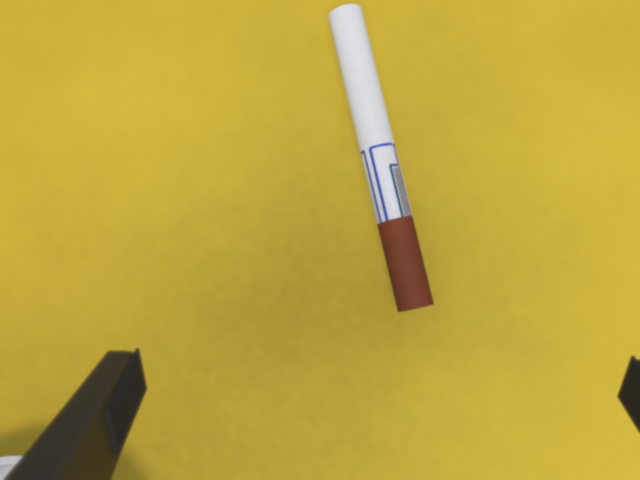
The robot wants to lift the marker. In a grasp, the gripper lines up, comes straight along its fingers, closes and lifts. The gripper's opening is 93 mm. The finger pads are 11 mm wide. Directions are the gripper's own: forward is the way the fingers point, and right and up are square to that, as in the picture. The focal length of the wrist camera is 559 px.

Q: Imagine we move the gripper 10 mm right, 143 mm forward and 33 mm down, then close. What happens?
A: It's held firmly, and lifts cleanly.

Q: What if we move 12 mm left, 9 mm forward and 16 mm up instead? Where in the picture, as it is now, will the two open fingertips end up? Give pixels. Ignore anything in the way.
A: [82, 272] and [560, 278]

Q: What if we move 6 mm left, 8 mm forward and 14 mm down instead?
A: [135, 391] and [560, 398]

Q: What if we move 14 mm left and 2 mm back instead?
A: [66, 374] and [551, 381]
